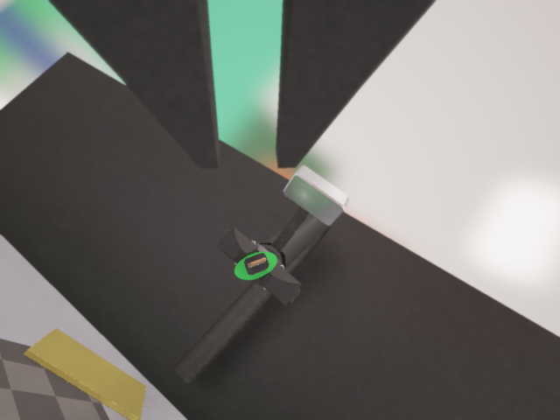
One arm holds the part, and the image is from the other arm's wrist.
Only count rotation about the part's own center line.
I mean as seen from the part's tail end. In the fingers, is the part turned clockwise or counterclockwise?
counterclockwise

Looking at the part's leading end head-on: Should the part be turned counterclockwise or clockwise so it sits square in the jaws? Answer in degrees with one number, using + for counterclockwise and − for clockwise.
+29

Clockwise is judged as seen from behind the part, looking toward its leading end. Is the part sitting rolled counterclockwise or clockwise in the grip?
counterclockwise
